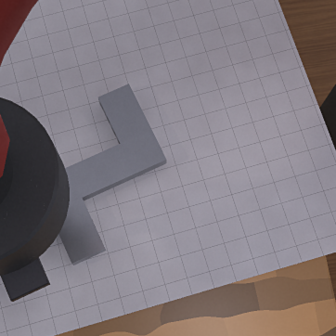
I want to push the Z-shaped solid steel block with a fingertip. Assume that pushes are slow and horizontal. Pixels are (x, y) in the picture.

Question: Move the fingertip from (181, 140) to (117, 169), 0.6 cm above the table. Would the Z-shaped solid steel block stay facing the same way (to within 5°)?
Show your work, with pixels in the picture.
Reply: In the picture, it goes mostly left.
The center of mass is at (101, 172).
The push's line passes through the center of mass.
Pushing left, through the center of mass, slides it with almost no turn.
Answer: Yes
